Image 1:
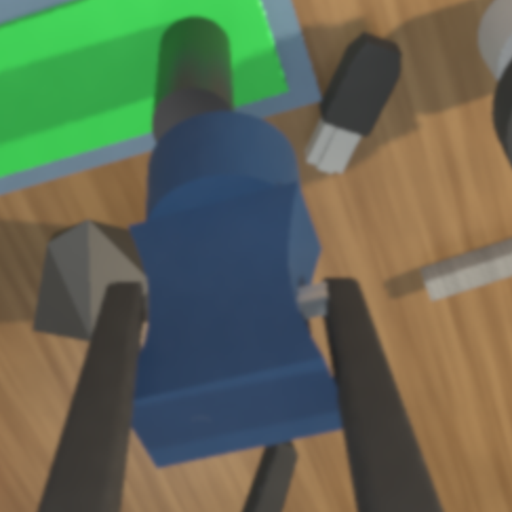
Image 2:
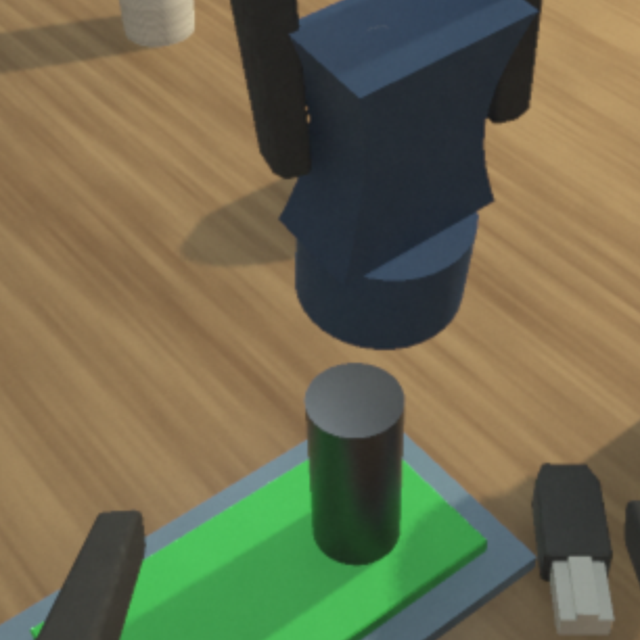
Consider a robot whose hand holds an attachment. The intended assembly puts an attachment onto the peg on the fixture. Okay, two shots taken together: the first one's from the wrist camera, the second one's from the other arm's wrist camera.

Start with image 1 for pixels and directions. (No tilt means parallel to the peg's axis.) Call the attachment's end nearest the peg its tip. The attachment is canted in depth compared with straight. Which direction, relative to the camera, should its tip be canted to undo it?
Away from the camera
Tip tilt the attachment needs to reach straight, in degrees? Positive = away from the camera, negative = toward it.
+8°
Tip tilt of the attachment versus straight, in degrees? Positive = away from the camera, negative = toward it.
-8°
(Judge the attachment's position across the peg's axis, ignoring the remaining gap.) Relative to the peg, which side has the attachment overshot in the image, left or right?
Right
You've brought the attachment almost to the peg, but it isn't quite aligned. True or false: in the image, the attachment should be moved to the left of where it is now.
True
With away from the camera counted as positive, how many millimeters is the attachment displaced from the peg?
-4 mm
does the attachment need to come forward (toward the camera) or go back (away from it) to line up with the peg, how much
back, 4 mm
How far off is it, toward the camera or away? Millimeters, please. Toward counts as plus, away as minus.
+4 mm
